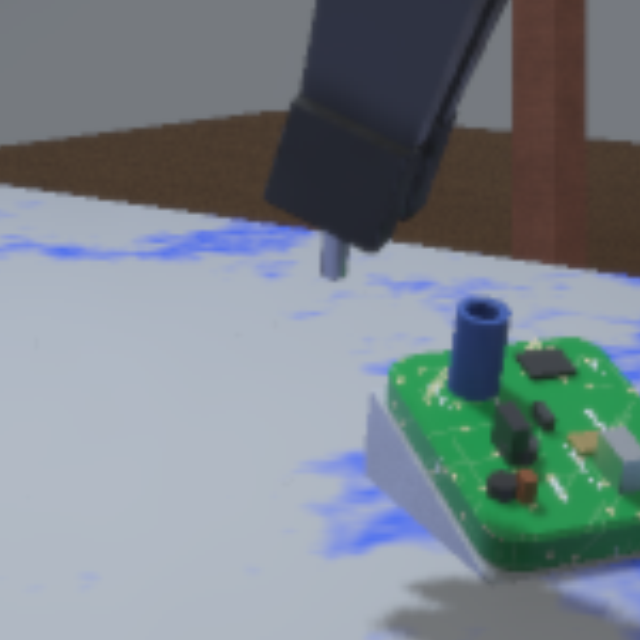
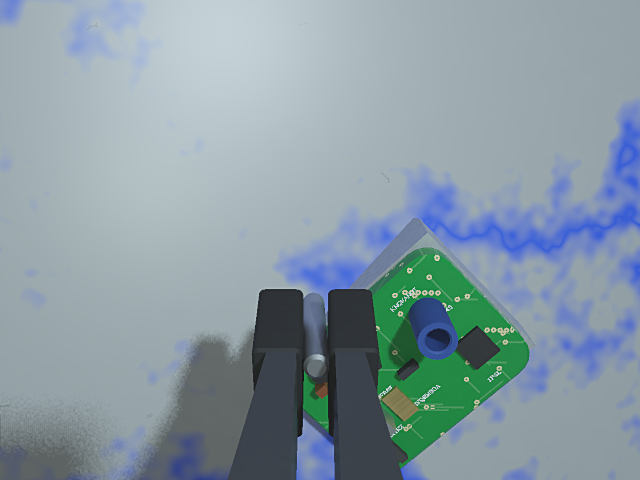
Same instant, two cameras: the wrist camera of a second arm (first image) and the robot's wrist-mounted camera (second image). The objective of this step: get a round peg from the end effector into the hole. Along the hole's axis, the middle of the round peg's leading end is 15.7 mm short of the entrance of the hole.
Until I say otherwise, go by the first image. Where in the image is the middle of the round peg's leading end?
(333, 275)
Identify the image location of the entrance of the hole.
(484, 309)
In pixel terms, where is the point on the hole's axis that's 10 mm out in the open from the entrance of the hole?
(490, 260)
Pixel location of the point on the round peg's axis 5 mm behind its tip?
(335, 248)
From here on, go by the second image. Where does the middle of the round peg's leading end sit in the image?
(313, 301)
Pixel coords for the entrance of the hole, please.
(437, 341)
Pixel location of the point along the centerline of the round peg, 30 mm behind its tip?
(316, 365)
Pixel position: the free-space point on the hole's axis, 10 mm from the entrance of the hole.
(445, 360)
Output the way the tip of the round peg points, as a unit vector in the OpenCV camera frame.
[-0.02, -0.29, 0.96]
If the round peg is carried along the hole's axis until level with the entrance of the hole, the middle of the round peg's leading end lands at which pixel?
(312, 276)
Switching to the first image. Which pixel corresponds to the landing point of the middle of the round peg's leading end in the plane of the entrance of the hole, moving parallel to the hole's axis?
(325, 359)
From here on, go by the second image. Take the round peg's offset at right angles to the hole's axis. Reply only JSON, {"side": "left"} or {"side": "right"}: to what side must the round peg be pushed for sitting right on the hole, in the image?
{"side": "right"}
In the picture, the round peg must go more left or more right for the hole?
More right
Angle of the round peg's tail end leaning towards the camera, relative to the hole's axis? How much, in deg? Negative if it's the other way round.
0.7
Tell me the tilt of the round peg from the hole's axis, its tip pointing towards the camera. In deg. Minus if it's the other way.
-0.7
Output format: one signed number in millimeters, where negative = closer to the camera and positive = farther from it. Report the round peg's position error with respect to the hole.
-23.1
